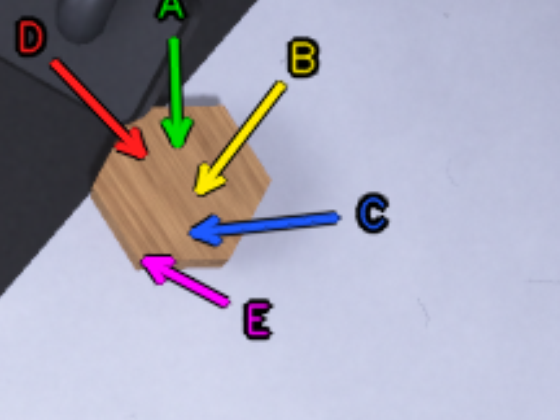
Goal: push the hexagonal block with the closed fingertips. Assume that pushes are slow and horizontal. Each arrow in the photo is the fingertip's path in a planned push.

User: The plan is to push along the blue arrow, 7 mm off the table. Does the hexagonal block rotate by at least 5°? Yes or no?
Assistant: Yes
